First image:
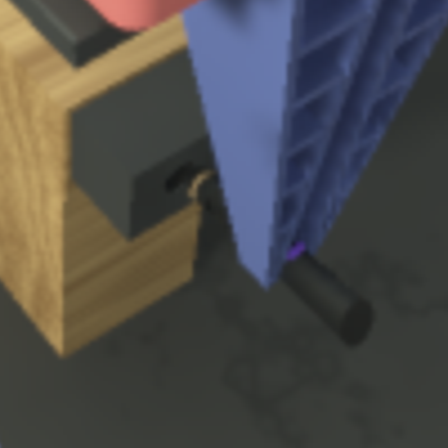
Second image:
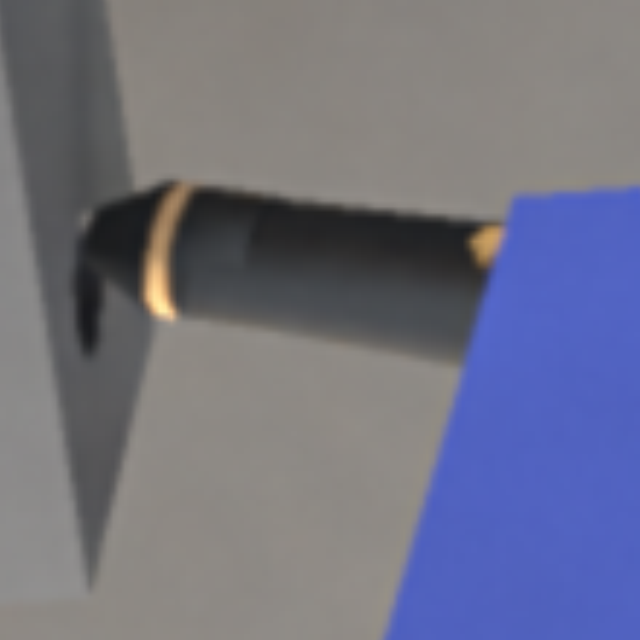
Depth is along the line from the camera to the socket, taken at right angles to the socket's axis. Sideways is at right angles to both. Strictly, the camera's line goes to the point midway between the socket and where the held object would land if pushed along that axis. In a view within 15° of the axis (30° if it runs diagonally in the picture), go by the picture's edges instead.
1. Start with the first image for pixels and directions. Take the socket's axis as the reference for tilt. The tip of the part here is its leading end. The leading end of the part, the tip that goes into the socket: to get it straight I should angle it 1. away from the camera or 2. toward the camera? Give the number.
2
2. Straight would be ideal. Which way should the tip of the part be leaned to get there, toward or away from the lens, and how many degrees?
Toward the lens, 15°
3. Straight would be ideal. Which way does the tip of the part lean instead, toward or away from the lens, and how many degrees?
Away from the lens, 15°
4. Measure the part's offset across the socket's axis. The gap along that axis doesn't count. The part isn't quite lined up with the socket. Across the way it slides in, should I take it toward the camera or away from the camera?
toward
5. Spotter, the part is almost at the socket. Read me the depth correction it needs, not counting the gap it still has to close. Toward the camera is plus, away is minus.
+1.8 mm
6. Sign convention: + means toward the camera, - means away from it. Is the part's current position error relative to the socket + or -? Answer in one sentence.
The error is -.
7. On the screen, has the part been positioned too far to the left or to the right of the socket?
It has been positioned too far to the right.
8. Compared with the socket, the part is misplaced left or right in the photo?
Right
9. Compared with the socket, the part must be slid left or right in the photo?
Left
